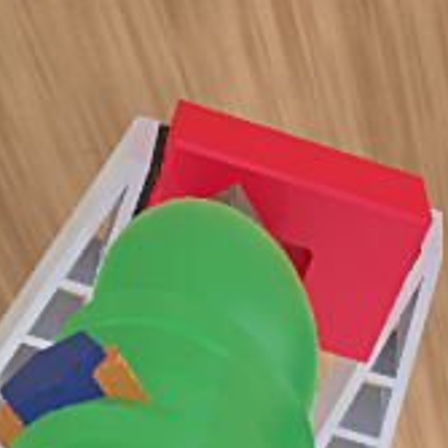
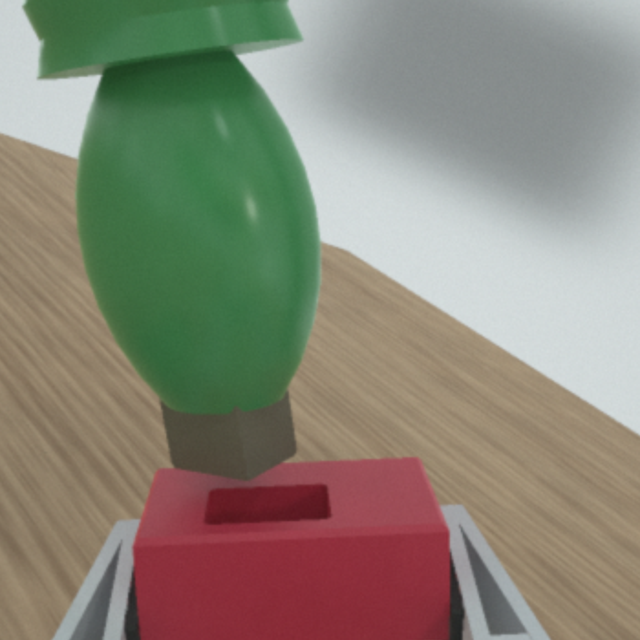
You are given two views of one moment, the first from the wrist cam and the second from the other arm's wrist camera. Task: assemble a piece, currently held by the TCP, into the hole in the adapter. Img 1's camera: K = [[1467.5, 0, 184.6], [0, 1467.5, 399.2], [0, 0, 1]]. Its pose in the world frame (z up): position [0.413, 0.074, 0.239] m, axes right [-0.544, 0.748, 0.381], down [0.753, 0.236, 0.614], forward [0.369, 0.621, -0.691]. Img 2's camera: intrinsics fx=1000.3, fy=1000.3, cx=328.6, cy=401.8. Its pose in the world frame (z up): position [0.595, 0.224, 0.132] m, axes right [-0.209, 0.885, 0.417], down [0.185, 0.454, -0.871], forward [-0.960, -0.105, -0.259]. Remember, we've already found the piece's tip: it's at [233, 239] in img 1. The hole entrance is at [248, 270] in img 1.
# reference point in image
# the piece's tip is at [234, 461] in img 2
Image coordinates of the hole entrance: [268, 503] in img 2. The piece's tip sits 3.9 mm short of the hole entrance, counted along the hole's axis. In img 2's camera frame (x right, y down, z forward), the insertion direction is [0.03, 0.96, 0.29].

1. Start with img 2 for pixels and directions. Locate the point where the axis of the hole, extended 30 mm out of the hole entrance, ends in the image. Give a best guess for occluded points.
[257, 276]
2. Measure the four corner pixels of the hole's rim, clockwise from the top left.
[209, 488], [327, 483], [332, 519], [203, 525]
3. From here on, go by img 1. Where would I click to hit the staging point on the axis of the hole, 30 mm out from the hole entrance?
[248, 377]
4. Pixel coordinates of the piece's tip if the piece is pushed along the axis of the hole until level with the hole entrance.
[233, 227]
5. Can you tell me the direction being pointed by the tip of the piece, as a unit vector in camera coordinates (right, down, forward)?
[0.13, -0.50, 0.86]
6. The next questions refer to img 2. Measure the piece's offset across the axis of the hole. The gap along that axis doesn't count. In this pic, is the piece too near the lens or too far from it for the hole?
Too far
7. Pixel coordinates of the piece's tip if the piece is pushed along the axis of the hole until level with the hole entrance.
[236, 488]
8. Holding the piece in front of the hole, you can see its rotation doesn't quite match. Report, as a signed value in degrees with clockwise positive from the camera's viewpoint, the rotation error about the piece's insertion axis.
+40 degrees
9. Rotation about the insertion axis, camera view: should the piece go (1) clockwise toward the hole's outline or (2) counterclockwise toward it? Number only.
2
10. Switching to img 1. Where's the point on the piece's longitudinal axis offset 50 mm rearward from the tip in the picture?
[185, 420]
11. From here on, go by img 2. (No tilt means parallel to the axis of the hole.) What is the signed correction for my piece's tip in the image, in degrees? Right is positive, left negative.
-6°
